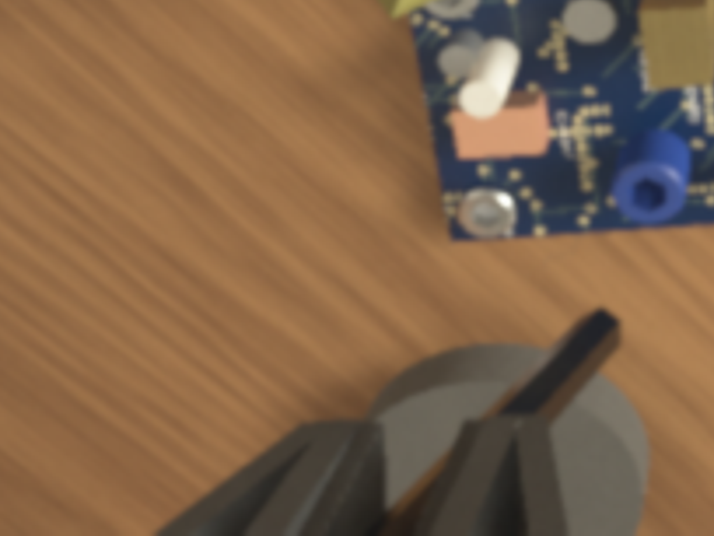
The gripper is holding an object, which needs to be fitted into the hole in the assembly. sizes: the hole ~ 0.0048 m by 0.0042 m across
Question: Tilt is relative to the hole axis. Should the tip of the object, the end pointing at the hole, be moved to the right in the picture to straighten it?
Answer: No

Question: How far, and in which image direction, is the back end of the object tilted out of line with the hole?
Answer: 15° to the left

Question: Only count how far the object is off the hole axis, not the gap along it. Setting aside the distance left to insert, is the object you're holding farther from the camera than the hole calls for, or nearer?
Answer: Nearer

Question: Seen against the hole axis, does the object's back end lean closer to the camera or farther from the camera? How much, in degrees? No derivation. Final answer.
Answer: closer, 23°
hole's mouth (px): [647, 195]
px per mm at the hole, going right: 9.0
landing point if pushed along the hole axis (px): [642, 132]
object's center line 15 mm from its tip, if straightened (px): [571, 477]
